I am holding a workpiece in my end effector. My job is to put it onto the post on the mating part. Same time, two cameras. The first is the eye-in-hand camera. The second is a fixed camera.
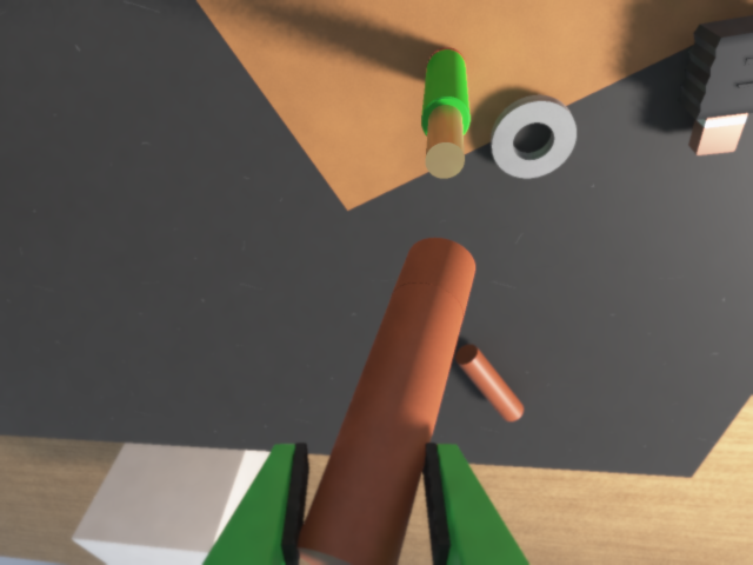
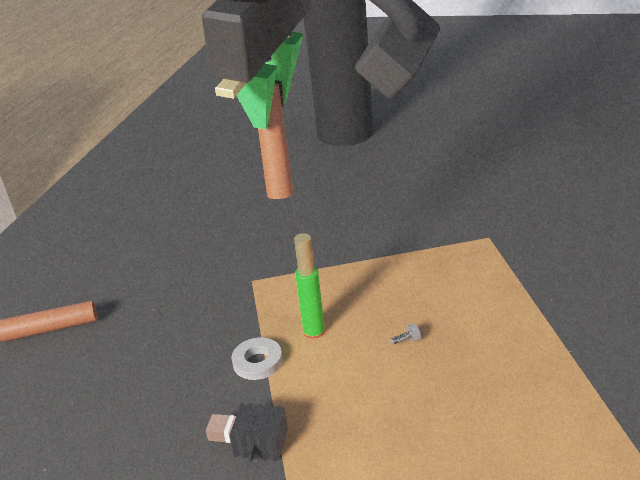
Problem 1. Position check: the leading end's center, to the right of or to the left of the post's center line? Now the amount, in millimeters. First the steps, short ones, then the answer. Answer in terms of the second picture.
Leading end at (280, 195), post at (302, 237)
Gap along the axis ≈ 37.0 mm
Pushed straight on, it lands at (286, 236)
Its miss has a component of 15.7 px left
Scale that way ≈ 1.29 px/mm
Offset = 15.7 / 1.29 = 12.2 mm
Answer: left, 12.2 mm
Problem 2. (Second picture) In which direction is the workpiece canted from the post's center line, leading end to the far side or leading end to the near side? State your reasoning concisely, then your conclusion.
If it were straight, the workpiece would be seen about 60° from end-on
It's seen about 73° from end-on
Its tail end leans 73 - 60 = 13° to the far side, so its leading end points to the near side
Answer: near side
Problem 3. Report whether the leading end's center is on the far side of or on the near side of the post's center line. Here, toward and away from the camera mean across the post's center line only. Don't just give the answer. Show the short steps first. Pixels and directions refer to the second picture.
The second picture: leading end at (280, 195), post at (302, 237)
The first picture: leading end at (440, 263), post at (444, 160)
Let g be the gap along the axis, d the offset away from the second picture's camera, and s the offset to the right in the second picture
s ≈ -12.1 mm
In the second picture it looks 33.9 mm out along the axis: 0.83 g + 0.55 d + 0.01 s = 33.9
In the first picture it looks -0.7 mm across the axis (right is positive): -0.93 d - 0.37 s = -0.7
Solving: g = 37.3 mm, d = 5.6 mm
Answer: far side
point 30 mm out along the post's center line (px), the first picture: (444, 210)
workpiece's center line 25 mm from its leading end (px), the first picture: (419, 329)
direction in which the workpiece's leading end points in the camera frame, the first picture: [0.32, -0.71, 0.62]
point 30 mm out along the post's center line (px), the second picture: (298, 204)
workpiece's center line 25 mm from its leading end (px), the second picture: (276, 162)
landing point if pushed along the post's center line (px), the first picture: (442, 196)
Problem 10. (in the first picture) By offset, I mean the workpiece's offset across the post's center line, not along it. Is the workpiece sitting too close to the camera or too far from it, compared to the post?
Too far
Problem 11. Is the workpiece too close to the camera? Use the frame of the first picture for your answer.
No.
